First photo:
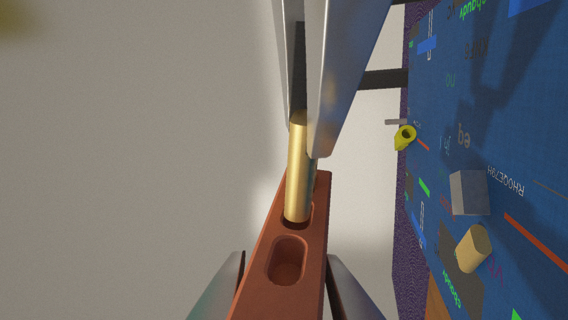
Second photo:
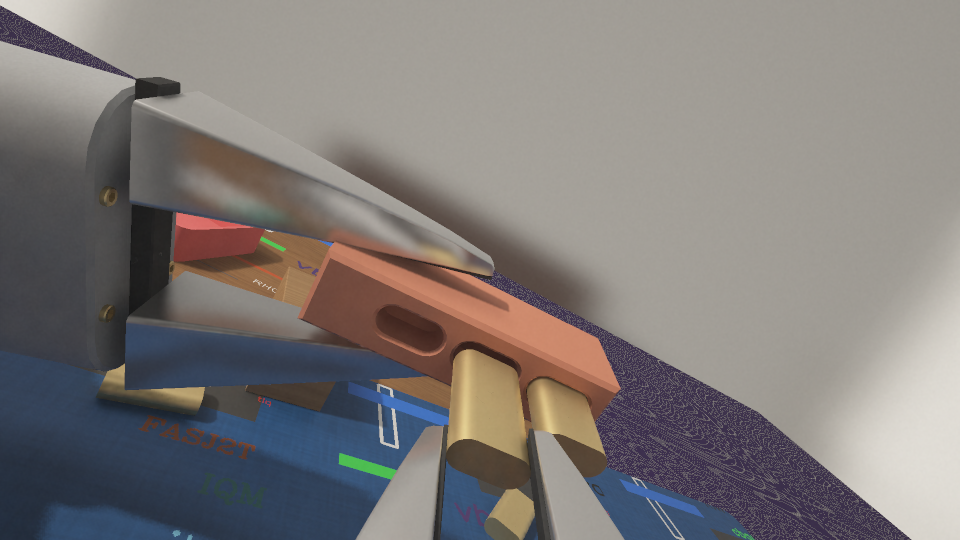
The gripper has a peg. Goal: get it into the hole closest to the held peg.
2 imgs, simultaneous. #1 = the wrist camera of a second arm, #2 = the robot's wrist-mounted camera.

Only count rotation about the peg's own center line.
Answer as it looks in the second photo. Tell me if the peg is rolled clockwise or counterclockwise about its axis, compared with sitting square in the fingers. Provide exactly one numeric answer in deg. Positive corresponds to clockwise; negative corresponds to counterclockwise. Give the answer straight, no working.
25.1

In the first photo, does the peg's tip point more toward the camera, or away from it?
Away

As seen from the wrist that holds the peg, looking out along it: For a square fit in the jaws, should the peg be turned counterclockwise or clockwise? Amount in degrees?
Counterclockwise, 25.1°

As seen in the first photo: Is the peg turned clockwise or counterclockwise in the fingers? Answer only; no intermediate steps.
Clockwise

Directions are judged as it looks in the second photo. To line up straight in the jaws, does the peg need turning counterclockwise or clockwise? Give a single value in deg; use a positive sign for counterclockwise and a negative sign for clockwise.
25.1
